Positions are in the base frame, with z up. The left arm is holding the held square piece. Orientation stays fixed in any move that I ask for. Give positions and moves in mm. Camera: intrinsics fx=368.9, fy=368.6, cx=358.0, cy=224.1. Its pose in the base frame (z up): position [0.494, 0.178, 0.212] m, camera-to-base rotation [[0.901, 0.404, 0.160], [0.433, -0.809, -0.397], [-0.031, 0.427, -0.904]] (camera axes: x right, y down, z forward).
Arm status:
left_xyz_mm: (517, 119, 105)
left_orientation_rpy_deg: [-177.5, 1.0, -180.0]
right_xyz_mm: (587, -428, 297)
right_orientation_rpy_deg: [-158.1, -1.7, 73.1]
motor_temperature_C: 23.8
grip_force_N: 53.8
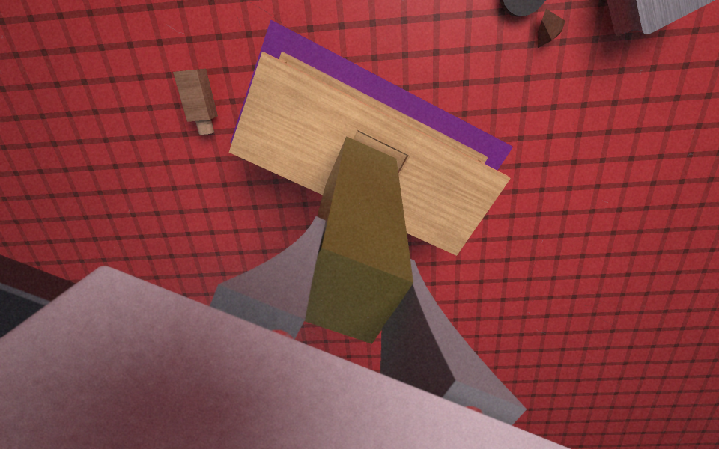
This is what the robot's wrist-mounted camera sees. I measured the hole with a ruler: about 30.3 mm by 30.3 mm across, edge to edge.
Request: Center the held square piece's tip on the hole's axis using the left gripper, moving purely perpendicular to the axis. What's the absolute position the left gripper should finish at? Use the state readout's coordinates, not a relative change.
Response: (523, 119, 105)
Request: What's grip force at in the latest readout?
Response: 53.8 N
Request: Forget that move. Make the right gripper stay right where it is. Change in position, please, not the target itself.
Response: (0, 0, 0)
